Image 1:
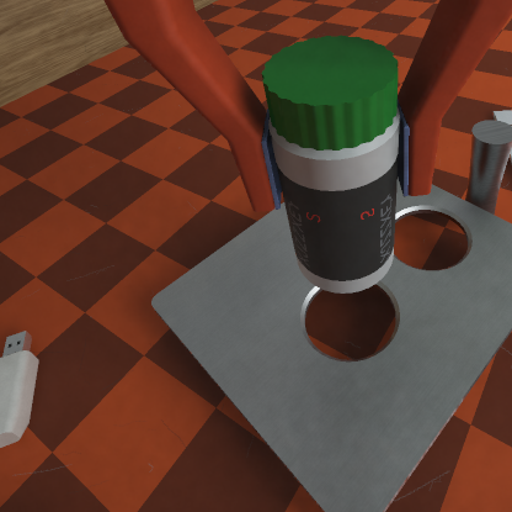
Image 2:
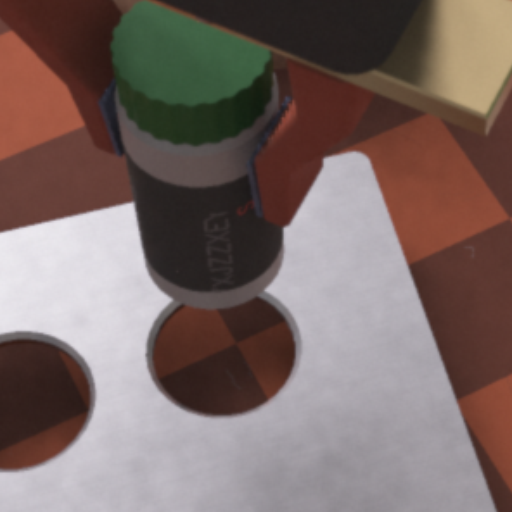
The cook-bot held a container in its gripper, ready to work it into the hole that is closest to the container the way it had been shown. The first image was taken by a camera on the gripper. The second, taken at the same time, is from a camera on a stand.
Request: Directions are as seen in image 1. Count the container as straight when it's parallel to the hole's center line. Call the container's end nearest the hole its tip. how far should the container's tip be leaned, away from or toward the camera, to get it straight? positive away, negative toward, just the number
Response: -3°
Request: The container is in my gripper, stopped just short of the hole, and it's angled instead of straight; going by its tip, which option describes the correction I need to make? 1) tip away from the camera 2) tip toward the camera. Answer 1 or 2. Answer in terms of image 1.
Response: 2
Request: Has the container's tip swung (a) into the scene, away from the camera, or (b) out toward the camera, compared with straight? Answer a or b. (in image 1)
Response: a
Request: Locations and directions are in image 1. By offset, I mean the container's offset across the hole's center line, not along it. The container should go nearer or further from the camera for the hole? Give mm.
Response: Further, 2.7 mm.
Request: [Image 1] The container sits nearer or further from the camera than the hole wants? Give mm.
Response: Nearer, 2.7 mm.
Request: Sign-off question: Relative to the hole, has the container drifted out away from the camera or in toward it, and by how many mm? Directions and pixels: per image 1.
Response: In toward the camera, 2.7 mm
